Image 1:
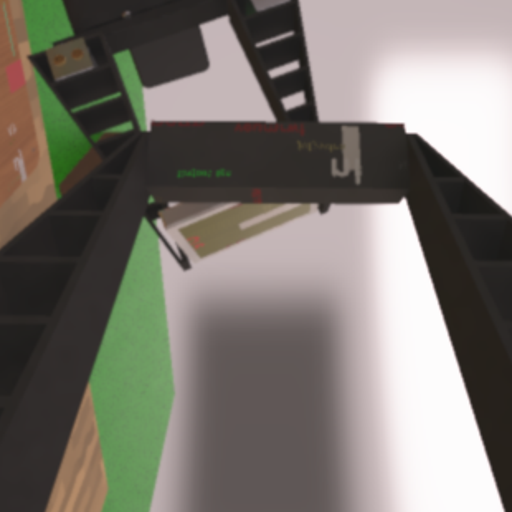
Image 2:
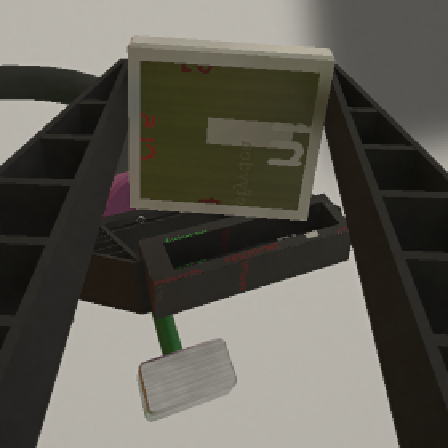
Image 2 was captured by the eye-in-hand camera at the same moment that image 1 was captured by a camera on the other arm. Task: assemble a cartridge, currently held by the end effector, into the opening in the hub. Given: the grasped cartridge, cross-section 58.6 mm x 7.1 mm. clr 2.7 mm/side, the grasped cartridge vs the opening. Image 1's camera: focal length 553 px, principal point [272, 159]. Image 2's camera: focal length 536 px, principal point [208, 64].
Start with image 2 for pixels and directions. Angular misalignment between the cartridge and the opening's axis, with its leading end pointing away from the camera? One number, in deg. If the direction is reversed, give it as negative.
-1
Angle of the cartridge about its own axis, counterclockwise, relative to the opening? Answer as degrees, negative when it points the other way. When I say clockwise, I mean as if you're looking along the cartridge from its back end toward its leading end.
-24
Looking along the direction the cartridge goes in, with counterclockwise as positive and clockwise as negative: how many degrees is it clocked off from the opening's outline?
-24°
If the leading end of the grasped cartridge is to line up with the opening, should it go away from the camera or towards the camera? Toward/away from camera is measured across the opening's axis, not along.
Away
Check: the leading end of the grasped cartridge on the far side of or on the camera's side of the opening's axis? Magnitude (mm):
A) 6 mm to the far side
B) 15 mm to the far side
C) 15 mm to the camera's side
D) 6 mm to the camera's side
D
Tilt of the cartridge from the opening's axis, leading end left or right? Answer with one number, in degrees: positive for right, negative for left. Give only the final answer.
-1
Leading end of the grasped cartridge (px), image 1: [241, 187]
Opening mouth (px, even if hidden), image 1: [283, 172]
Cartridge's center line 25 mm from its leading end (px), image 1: [247, 208]
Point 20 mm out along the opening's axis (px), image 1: [283, 191]
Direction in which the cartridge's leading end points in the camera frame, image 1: [-0.04, -0.37, -0.93]
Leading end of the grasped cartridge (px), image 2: [218, 209]
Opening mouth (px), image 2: [253, 233]
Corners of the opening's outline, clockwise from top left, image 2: [163, 243], [321, 201], [339, 223], [174, 270]
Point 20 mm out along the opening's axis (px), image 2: [257, 189]
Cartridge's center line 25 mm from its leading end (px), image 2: [223, 147]
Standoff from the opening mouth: 16 mm
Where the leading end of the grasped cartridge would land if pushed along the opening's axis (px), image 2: [216, 243]
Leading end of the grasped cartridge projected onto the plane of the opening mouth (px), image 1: [238, 171]
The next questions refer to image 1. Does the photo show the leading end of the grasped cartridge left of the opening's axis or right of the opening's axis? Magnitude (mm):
14 mm left
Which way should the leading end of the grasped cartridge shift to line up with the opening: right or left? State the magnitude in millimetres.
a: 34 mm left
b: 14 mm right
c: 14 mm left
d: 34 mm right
b
